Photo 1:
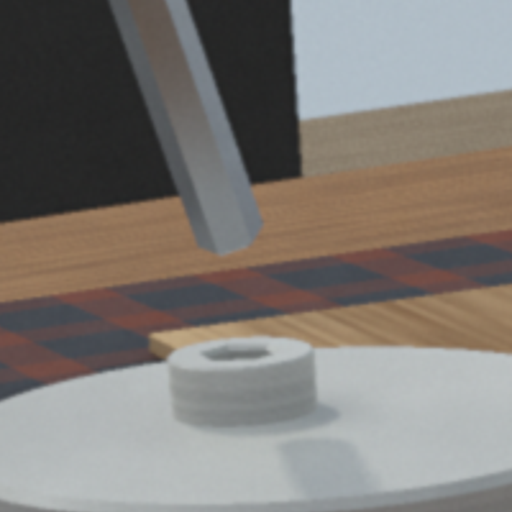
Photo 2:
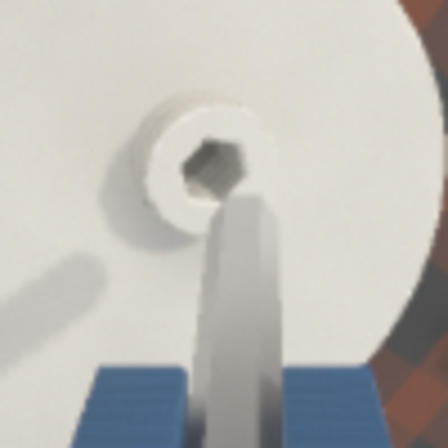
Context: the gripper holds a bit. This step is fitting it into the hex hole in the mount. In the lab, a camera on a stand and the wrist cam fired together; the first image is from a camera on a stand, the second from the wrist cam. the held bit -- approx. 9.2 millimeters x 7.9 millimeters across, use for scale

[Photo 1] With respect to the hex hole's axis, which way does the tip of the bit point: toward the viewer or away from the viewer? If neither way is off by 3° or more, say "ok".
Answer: away
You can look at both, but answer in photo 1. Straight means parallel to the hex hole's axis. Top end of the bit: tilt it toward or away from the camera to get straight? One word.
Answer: away
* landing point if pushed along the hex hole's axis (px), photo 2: (200, 180)
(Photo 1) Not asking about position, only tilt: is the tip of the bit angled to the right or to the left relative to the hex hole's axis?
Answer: right
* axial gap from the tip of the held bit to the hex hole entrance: 16 mm
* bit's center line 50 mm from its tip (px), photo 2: (236, 377)
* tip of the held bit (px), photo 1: (232, 238)
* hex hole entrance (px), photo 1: (240, 352)
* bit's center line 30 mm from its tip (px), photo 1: (163, 45)
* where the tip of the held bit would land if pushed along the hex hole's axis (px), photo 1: (240, 355)
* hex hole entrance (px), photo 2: (214, 172)
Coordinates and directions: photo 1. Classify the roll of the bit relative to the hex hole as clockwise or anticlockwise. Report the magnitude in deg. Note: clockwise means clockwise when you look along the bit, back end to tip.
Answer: anticlockwise, 17.2°
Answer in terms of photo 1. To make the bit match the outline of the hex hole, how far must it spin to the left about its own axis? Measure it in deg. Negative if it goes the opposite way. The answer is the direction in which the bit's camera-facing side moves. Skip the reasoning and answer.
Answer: 17.2
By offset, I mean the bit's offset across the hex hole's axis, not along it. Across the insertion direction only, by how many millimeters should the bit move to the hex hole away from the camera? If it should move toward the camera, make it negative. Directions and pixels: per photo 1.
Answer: +2 mm
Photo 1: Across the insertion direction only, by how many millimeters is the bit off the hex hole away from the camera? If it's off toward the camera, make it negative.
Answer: -2 mm
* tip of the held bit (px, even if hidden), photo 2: (244, 221)
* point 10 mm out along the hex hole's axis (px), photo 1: (235, 278)
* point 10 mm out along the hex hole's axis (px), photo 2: (242, 198)
